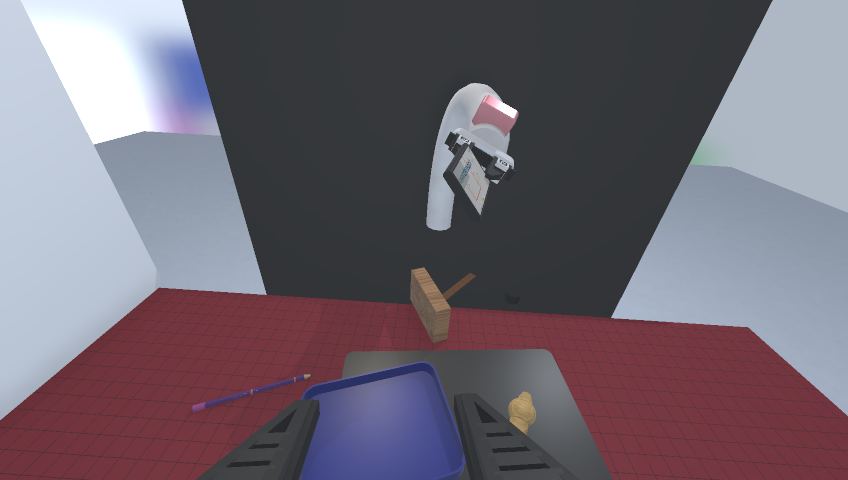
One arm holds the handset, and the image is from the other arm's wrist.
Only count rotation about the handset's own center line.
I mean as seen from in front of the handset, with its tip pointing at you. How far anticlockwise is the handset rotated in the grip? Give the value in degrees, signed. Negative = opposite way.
-28.2
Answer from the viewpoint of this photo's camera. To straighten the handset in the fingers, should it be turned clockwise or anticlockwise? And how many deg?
anticlockwise, 28.2°
